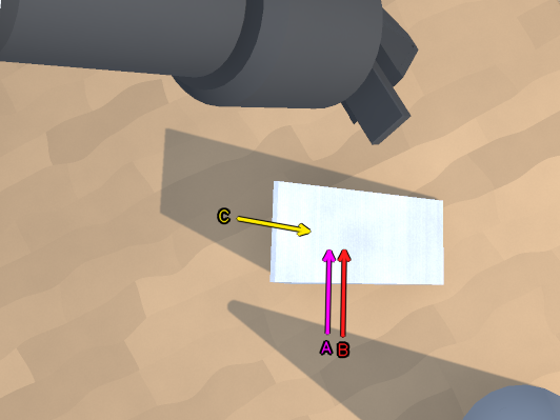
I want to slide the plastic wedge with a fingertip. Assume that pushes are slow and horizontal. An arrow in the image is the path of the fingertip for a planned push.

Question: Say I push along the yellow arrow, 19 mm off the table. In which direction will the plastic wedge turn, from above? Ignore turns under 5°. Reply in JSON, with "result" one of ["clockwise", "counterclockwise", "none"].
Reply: {"result": "none"}
